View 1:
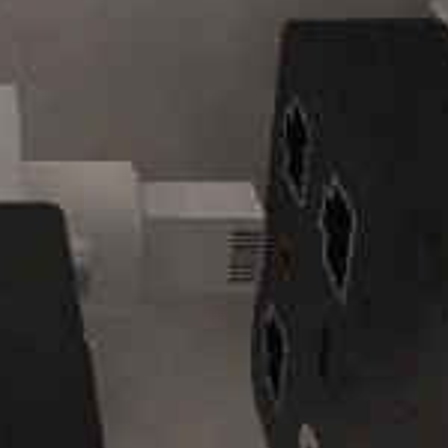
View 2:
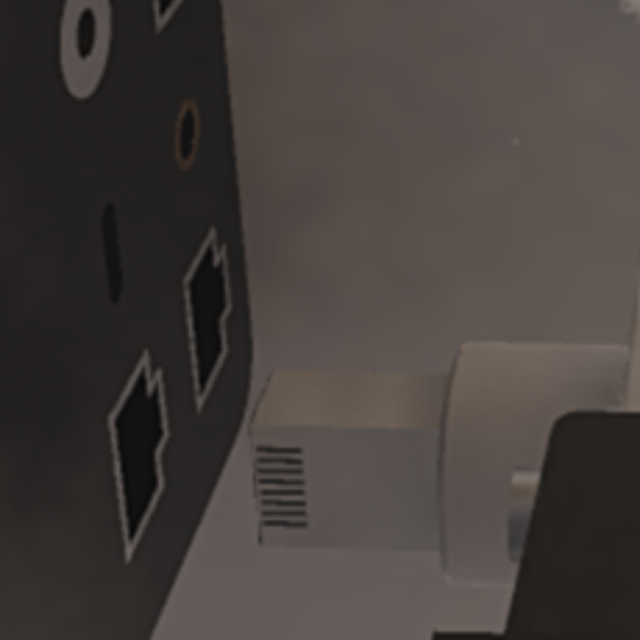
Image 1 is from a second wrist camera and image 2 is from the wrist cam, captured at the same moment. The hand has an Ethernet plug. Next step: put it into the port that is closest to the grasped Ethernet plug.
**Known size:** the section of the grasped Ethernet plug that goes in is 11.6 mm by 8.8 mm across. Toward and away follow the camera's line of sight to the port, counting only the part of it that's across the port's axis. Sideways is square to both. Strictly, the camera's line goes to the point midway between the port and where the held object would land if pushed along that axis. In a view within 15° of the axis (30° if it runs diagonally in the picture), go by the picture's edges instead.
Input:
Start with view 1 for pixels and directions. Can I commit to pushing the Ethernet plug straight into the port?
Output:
Yes. It's lined up and straight, so push it straight in.
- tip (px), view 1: (256, 238)
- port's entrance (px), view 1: (338, 238)
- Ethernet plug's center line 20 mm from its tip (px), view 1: (96, 237)
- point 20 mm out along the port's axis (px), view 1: (178, 238)
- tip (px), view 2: (264, 457)
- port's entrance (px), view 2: (136, 454)
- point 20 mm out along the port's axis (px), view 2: (388, 460)
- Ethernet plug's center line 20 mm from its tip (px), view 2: (516, 463)
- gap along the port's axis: 10.2 mm
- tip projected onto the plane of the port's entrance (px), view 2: (136, 454)
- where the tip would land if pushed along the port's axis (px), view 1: (338, 238)
